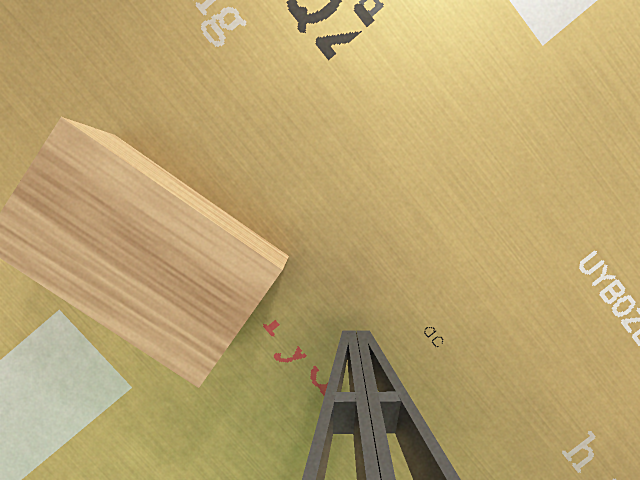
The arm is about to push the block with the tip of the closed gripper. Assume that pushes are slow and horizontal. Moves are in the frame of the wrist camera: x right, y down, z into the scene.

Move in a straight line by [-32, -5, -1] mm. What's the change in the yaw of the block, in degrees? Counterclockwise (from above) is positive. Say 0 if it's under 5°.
-9
